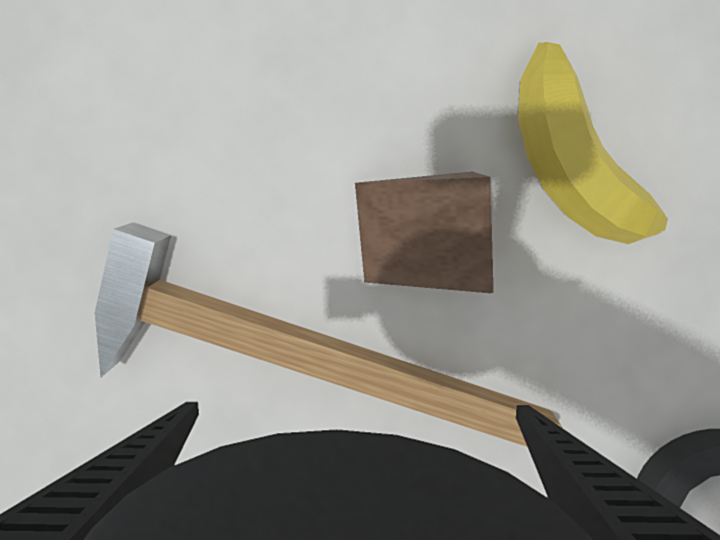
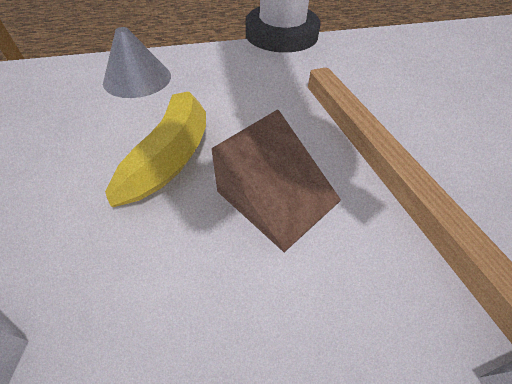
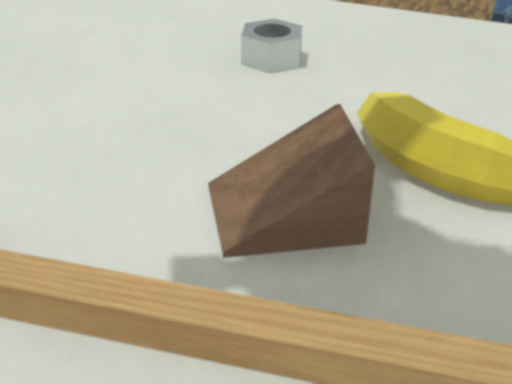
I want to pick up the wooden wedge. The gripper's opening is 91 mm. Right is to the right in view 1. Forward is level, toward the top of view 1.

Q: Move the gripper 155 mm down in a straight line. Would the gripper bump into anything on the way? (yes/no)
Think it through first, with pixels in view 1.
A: Path of the gripper's tip: [356, 409] to [363, 271]
Height above the table: 148 mm to -7 mm
After 115 mm, a finger hits the wooden wedge at [458, 288].
Answer: yes
